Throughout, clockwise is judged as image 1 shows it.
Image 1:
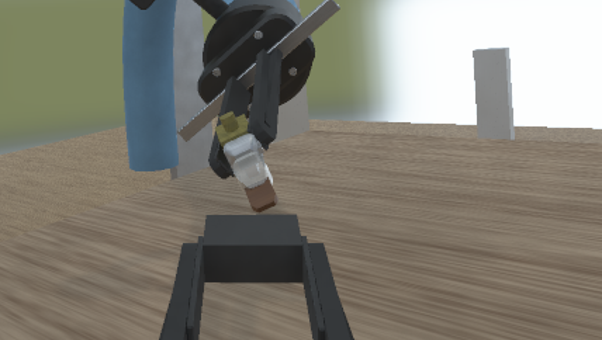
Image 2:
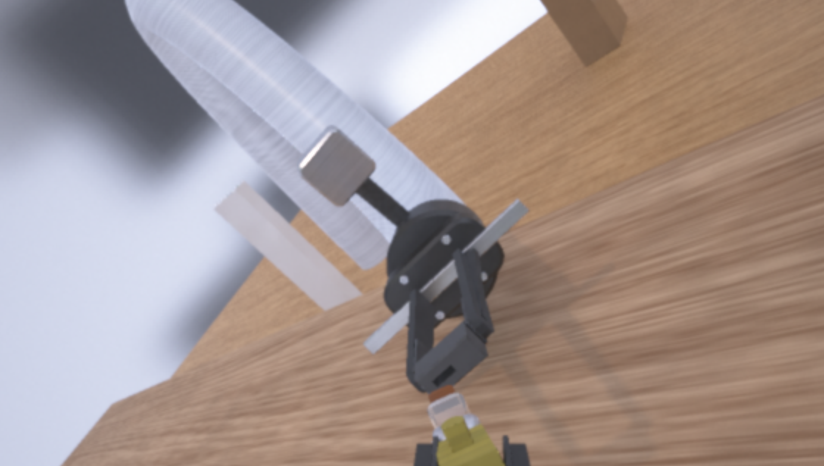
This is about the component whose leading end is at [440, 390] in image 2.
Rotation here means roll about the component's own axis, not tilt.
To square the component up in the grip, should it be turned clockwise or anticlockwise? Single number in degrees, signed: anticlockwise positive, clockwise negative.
21
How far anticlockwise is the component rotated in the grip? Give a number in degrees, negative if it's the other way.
-21
